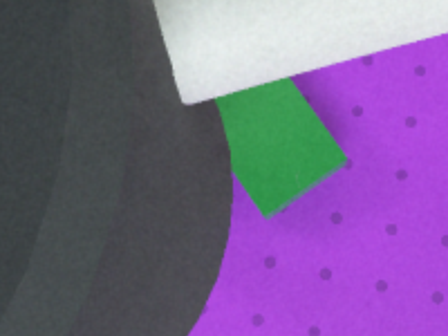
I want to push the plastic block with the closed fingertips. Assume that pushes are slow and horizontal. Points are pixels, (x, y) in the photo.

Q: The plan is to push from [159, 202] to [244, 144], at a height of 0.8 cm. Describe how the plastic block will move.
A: It slides along with almost no turn.
